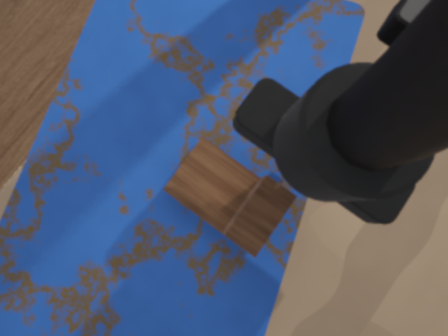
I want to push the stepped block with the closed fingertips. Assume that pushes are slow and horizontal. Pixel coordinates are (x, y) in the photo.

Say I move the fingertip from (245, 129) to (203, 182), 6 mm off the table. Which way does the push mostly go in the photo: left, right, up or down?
down

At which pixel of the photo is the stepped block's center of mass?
(240, 203)

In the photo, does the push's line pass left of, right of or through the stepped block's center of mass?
Left of it

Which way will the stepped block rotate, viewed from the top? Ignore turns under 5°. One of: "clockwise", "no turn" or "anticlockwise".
anticlockwise
